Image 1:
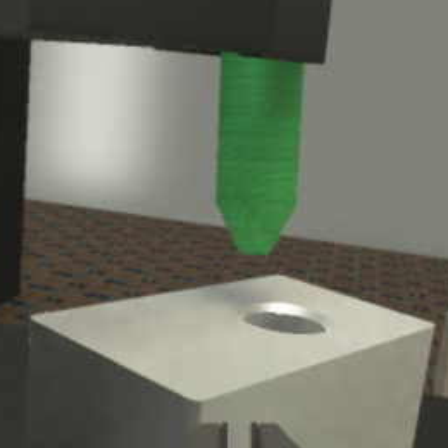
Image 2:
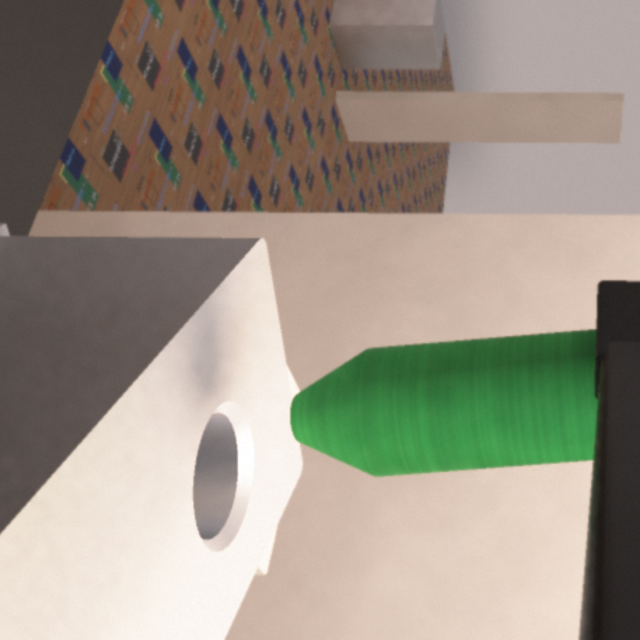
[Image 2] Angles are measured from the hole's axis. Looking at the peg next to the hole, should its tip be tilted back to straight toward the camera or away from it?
Its tip should be tilted back toward the camera.
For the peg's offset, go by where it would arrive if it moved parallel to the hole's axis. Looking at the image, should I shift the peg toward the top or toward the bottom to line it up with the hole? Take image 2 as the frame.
Shift it toward the bottom of the image.
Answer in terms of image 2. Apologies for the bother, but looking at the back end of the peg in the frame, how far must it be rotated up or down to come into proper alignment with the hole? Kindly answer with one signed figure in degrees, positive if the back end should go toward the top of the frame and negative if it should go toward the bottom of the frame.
-5°
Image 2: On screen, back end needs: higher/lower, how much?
Lower, 5°
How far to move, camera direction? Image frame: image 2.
8.2 mm away from the camera.
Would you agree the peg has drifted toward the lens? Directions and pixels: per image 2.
Yes
